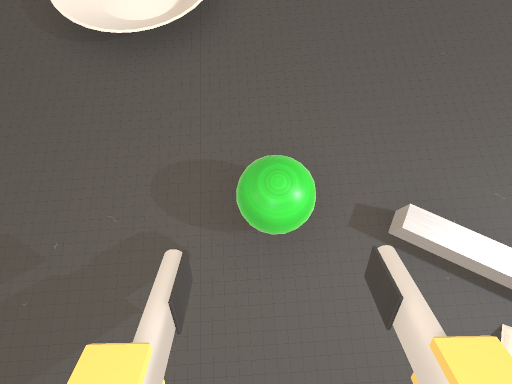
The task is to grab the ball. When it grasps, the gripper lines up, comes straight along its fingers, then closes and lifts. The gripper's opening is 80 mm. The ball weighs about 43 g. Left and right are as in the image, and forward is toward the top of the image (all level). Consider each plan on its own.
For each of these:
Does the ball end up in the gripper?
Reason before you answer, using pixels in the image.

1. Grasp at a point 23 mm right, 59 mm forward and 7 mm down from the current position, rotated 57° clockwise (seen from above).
Open fingertips: (276, 97) and (368, 211)
Their height above the table: 64 mm
Way in: clear.
Between the pads: nothing. They close 11 mm to the side of it.
Answer: No

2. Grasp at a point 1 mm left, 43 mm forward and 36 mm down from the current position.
Open fingertips: (206, 196) and (336, 193)
Their height above the table: 35 mm
Way in: clear.
The fingers overlap it by 17 mm from their tips.
Width at the pads: 47 mm
Once gripped, the pads press on it about 25° from head-on.
Weight: about 43 g
Center of mass: (275, 194)
The pads can hold that.
Answer: Yes
